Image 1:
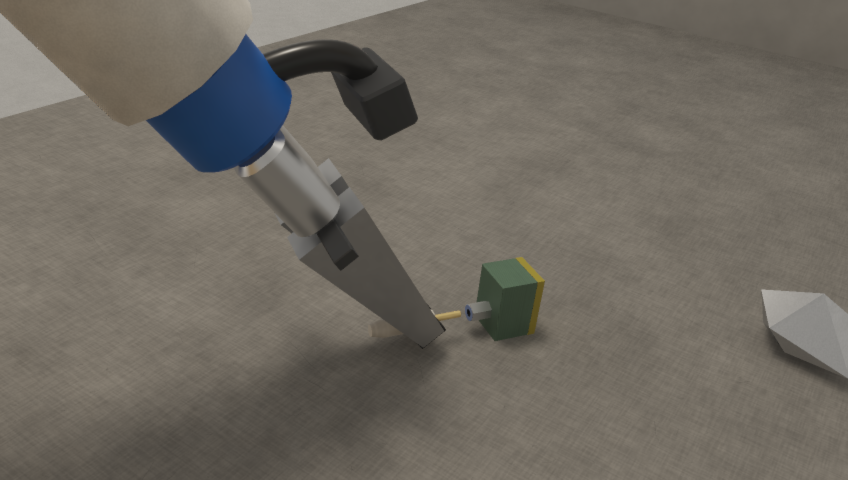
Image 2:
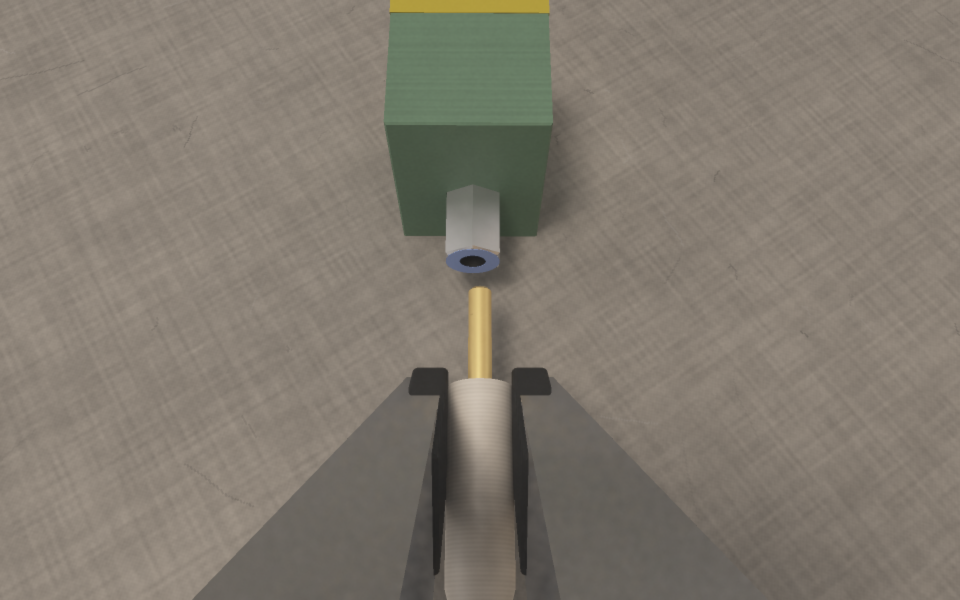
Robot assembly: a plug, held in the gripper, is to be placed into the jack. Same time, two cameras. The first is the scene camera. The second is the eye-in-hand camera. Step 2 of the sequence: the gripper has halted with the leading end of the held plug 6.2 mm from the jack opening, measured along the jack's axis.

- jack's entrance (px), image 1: (468, 312)
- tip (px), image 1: (460, 313)
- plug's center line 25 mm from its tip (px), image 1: (421, 320)
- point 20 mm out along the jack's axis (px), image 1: (437, 318)
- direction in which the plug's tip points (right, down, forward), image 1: [0.91, -0.13, 0.38]
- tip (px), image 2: (480, 289)
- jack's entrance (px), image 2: (472, 261)
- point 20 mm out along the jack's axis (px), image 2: (471, 367)
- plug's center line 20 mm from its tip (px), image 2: (480, 399)
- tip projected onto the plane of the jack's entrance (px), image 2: (480, 257)
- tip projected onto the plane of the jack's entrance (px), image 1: (469, 311)
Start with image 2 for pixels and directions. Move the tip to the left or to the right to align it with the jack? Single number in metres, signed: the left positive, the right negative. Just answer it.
+0.0013
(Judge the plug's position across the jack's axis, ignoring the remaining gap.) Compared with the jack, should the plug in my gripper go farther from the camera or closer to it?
It should go farther from the camera.
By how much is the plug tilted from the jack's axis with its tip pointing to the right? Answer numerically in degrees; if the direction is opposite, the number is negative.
-0.2
